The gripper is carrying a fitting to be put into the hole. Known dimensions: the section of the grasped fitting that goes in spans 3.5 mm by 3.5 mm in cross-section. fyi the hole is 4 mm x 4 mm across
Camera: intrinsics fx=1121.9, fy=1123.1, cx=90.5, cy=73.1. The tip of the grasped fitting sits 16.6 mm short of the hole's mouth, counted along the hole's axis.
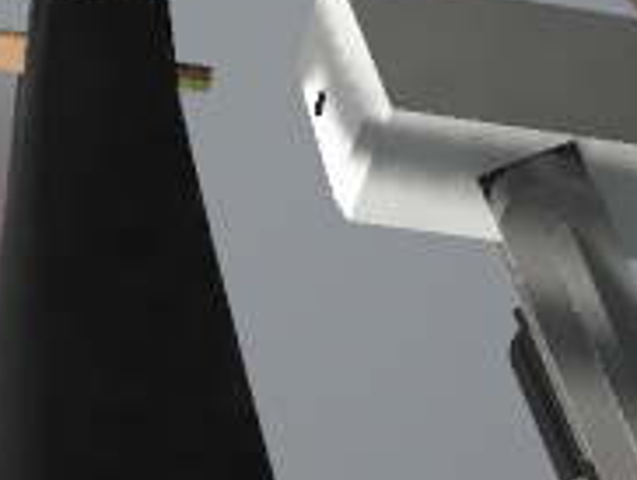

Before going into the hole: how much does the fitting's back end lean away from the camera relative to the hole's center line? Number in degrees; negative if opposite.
0
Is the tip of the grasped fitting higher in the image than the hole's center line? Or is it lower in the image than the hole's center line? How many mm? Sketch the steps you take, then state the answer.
Tip at (209, 79), hole at (319, 104)
Gap along the axis ≈ 16.6 mm
Pushed straight in, it lands at (322, 96)
Its miss has a component of 8.1 px up in the image
Scale that way ≈ 7.01 px/mm
Offset = 8.1 / 7.01 = 1.2 mm
Final answer: 1.2 mm higher
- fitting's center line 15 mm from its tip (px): (104, 64)
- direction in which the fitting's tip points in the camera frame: [0.98, 0.14, 0.10]
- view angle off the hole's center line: 73 degrees
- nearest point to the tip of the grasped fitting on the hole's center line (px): (207, 87)
